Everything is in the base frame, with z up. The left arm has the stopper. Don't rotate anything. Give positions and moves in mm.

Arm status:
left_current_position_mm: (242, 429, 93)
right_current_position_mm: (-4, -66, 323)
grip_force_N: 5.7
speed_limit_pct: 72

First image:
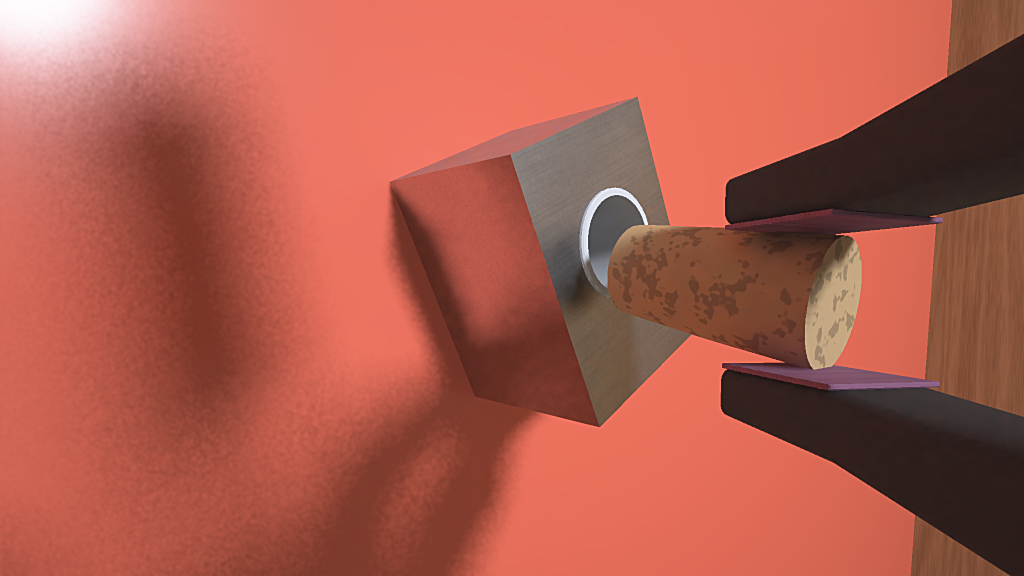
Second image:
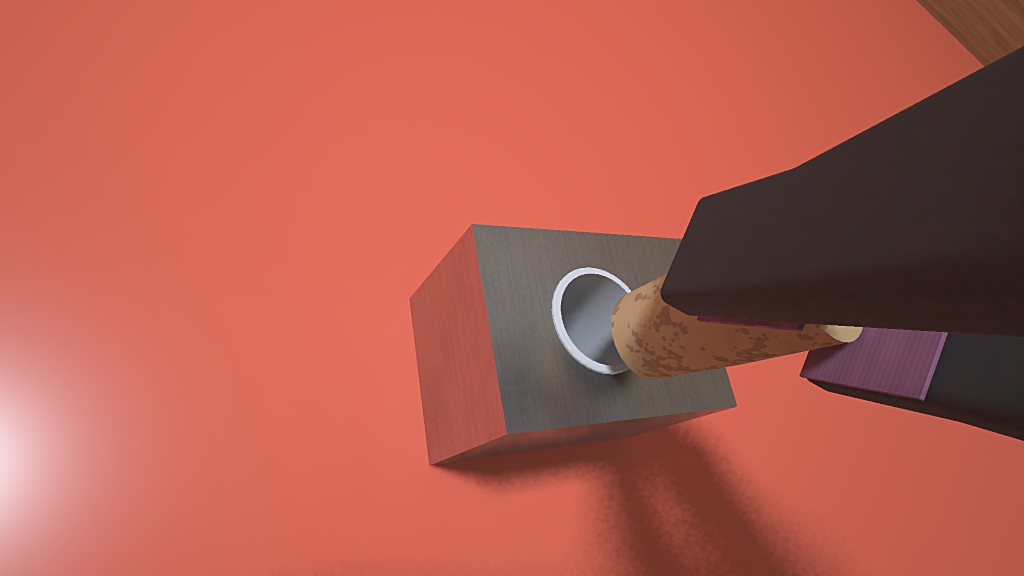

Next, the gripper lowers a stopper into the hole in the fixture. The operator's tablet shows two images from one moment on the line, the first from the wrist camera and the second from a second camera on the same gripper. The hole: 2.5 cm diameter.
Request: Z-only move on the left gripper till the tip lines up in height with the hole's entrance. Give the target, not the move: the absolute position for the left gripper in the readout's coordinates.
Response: (242, 429, 84)

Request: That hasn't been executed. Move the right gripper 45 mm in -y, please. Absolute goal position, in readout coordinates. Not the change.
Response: (-4, -111, 323)
